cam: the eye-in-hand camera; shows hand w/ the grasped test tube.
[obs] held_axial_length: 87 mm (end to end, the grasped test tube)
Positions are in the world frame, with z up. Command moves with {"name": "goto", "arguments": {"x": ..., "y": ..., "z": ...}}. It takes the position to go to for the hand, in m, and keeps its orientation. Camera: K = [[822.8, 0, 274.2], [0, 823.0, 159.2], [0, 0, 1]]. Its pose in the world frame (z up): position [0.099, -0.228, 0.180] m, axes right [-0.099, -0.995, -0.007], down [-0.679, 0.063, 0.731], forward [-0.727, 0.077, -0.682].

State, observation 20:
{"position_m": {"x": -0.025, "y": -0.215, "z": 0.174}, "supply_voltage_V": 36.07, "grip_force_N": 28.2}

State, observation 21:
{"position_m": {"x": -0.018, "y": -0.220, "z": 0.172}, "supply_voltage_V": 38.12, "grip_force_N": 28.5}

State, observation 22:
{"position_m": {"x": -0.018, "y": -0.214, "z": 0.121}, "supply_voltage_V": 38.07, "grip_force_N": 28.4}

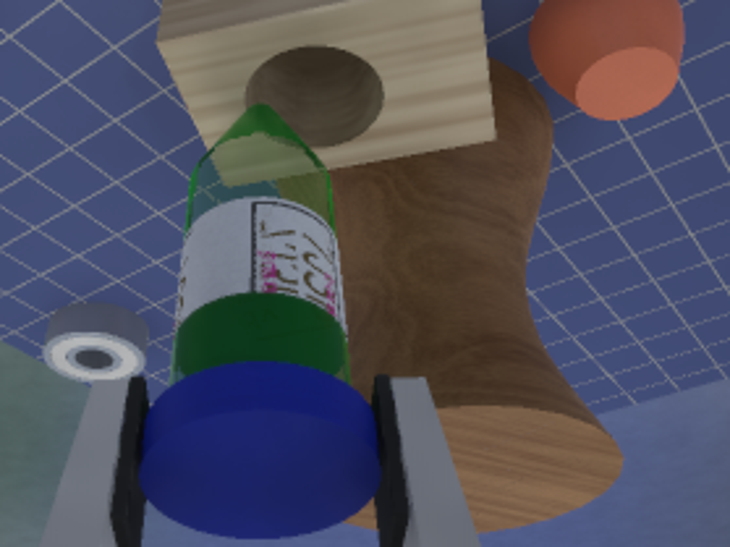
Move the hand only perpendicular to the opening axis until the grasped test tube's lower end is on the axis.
{"name": "goto", "arguments": {"x": -0.016, "y": -0.226, "z": 0.121}}
